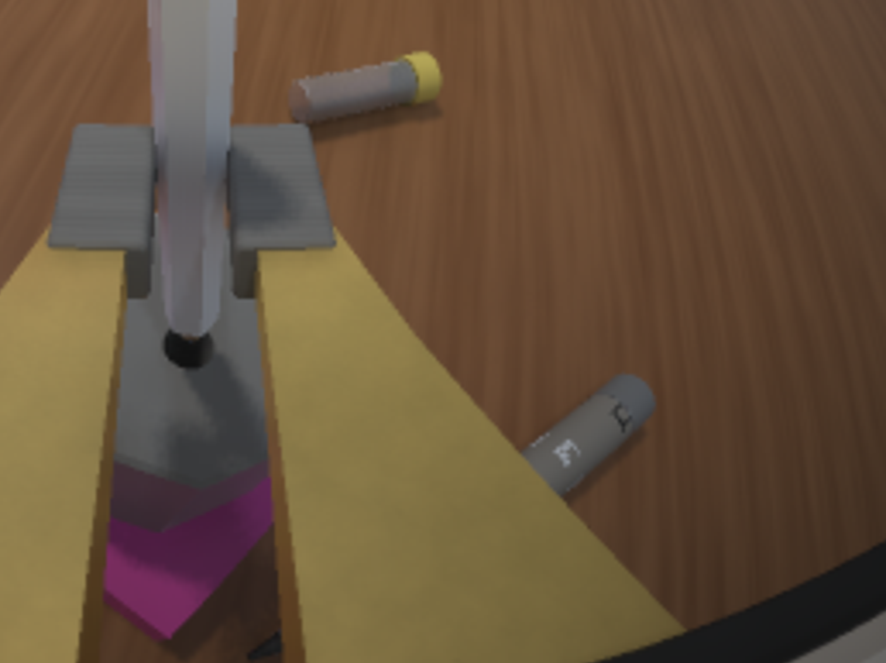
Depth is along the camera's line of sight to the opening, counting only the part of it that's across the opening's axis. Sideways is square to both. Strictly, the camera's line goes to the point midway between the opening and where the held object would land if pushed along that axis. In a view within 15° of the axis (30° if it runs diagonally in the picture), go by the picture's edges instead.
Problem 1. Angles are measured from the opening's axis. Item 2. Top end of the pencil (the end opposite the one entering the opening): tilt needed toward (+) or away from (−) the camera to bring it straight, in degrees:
-5.5°
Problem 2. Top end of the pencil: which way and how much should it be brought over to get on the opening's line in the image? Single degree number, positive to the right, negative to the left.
9.7°
